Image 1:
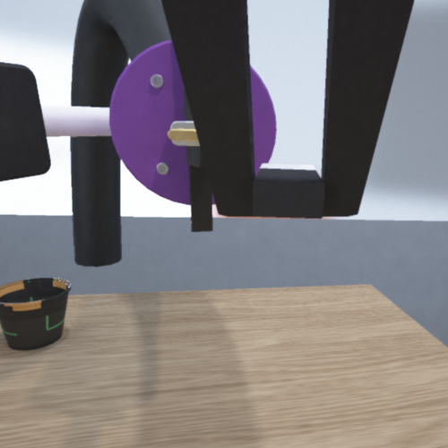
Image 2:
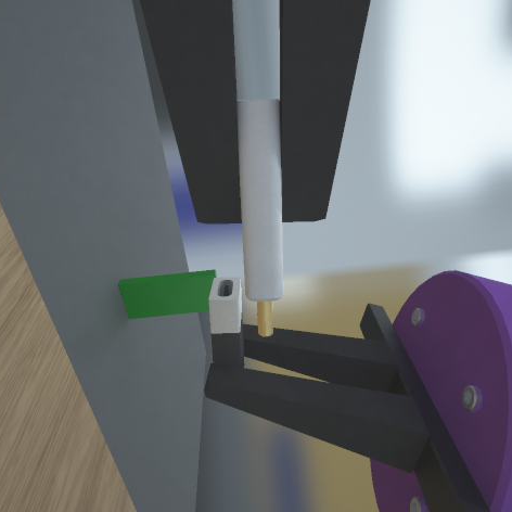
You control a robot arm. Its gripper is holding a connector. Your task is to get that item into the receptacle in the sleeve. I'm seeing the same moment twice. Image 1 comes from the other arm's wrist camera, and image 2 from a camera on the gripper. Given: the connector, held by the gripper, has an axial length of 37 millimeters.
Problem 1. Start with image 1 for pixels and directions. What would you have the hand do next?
Shift the connector 24.0 mm to the right and 9.7 mm toward the bottom of the picture. Then slide it straight in.

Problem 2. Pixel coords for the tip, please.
(185, 135)

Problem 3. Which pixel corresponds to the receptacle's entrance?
(287, 178)

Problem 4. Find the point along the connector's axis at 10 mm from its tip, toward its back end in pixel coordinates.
(195, 133)

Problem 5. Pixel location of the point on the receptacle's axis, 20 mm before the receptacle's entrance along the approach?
(286, 167)

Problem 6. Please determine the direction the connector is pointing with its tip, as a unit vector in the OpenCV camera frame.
[0.03, 0.27, -0.96]

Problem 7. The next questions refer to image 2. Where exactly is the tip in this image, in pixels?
(265, 324)

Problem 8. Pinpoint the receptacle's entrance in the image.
(225, 287)

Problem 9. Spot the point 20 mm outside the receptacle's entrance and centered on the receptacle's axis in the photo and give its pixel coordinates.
(220, 201)

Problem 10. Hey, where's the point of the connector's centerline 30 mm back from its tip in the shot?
(259, 145)

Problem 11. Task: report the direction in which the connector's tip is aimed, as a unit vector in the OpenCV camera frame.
[0.03, 0.95, 0.31]

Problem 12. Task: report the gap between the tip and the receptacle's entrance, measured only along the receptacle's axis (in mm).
4.0 mm

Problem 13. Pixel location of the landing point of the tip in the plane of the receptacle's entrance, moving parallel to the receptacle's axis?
(266, 345)

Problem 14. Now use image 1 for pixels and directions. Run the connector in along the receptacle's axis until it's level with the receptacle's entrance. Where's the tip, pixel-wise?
(180, 135)
